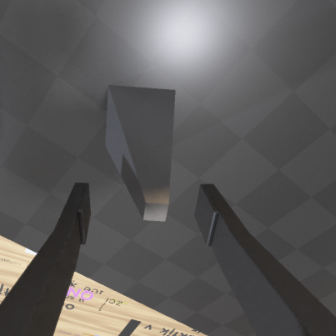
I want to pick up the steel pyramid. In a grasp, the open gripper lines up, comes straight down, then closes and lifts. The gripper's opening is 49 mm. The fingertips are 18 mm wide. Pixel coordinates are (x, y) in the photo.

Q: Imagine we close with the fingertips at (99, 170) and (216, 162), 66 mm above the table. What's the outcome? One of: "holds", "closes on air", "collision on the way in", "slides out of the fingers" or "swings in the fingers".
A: holds
